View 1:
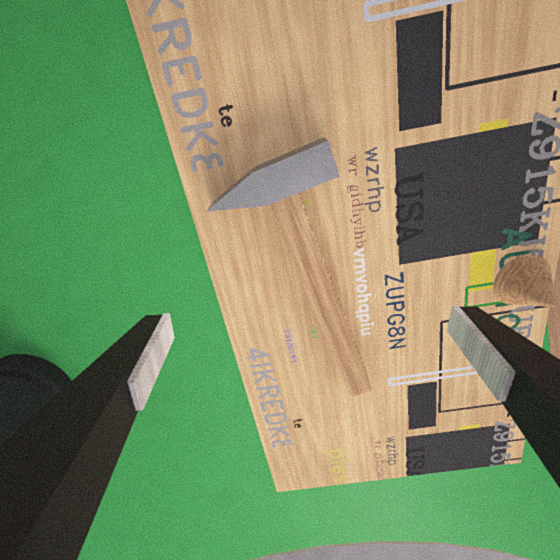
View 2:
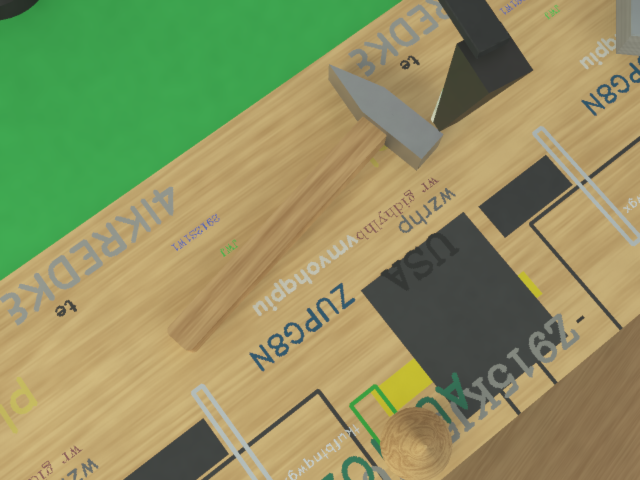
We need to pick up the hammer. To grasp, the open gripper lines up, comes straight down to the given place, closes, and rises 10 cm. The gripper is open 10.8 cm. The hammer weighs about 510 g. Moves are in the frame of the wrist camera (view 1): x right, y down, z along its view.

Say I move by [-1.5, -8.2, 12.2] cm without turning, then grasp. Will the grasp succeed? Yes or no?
No
